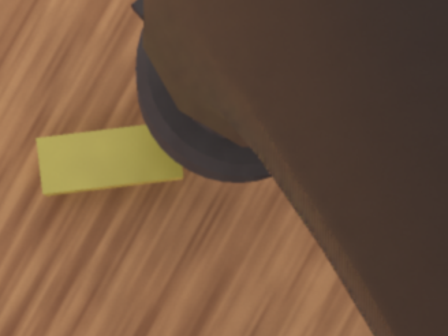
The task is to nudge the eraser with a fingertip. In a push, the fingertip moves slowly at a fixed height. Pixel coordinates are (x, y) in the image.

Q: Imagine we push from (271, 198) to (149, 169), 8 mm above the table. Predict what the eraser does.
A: It slides along with almost no turn.
